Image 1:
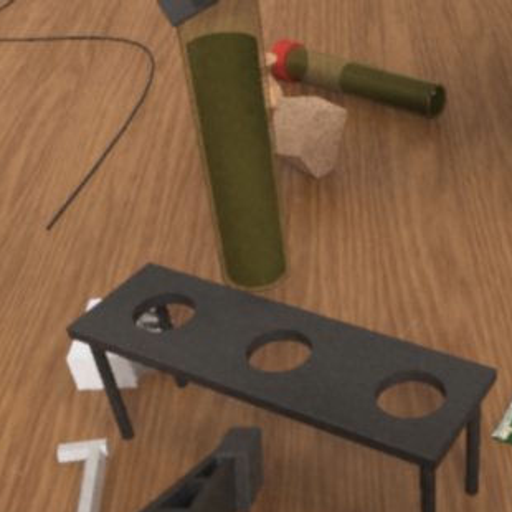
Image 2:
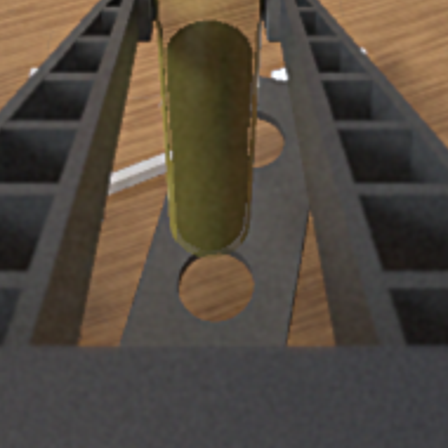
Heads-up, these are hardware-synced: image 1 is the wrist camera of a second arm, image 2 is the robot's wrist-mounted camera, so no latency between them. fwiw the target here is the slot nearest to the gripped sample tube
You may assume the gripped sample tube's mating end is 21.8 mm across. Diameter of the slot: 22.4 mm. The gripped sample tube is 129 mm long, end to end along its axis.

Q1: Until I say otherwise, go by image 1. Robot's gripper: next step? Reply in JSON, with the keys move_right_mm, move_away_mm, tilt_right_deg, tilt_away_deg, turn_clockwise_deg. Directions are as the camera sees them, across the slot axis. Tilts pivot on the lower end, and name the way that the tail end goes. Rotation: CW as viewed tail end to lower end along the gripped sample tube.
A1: {"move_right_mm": 2.8, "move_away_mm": -1.4, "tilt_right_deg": -1, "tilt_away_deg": -3, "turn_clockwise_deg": 0}
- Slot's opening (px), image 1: [279, 349]
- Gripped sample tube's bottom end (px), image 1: [257, 275]
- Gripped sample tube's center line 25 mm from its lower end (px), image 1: [246, 202]
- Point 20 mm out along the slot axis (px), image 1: [270, 302]
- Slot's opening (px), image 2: [215, 282]
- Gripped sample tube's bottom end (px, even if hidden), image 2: [210, 221]
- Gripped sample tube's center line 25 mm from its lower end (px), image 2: [209, 170]
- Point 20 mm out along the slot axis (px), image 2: [211, 249]
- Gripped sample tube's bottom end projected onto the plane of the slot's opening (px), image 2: [215, 272]
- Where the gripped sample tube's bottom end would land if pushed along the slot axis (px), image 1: [270, 348]

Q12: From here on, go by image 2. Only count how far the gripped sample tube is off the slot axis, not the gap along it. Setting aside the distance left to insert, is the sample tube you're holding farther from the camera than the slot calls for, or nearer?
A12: Farther

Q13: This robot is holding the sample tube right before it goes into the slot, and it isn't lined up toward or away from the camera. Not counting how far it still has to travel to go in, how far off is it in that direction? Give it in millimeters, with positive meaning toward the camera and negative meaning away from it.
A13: -3.1 mm
